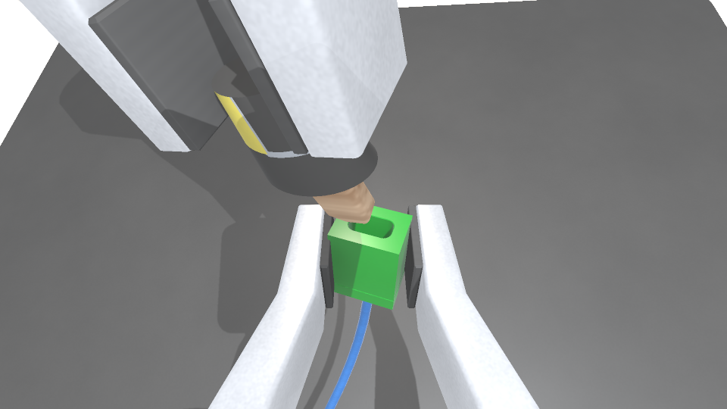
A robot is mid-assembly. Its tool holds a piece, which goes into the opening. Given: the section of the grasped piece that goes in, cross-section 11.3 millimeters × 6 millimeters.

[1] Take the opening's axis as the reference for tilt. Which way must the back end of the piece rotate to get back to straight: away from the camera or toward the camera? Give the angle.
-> Away from the camera, 12°
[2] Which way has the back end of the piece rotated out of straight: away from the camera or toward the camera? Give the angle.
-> Toward the camera, 12°
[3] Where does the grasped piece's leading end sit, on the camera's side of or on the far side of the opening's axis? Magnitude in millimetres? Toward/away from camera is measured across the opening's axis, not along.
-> 8.5 mm to the camera's side
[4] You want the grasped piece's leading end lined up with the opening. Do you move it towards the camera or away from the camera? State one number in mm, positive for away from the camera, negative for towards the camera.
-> 8.5
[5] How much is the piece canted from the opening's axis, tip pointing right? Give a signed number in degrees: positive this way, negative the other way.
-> 20
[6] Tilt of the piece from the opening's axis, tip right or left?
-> right
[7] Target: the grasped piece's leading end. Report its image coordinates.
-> [357, 215]
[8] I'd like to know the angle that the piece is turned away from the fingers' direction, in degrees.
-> 10
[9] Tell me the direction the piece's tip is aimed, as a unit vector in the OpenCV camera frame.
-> [0.34, 0.50, 0.79]
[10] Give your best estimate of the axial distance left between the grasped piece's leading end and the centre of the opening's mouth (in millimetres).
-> 12.6
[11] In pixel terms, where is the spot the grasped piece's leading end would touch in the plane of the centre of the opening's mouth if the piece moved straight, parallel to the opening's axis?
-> [357, 249]
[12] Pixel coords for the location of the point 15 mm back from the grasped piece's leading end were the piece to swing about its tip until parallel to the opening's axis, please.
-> [357, 165]
